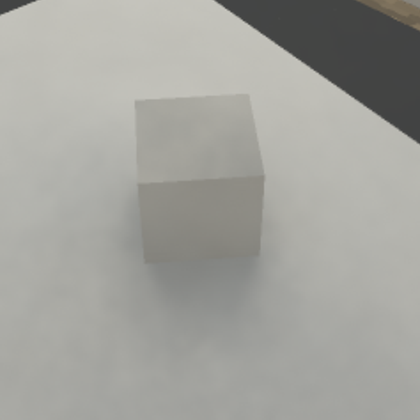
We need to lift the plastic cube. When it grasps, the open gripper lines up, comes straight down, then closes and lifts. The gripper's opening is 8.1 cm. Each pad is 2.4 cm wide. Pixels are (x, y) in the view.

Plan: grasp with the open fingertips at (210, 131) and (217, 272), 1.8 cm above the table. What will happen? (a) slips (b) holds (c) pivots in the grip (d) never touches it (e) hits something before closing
b
